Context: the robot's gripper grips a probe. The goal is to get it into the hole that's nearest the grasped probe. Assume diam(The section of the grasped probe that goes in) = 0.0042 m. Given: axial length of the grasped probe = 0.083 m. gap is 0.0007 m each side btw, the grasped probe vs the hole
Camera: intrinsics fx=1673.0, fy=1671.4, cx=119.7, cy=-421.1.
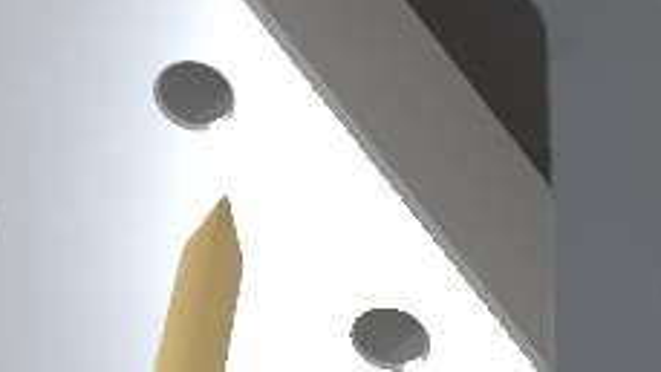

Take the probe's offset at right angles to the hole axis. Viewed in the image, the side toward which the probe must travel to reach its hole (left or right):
Left
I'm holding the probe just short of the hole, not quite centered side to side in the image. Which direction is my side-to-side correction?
Leftward.
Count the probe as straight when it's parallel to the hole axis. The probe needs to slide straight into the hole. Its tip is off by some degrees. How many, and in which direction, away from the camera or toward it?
3.3 degrees, away from the camera.
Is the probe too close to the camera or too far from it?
Too close
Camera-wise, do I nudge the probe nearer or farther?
farther
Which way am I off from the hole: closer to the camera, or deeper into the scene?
Closer to the camera.
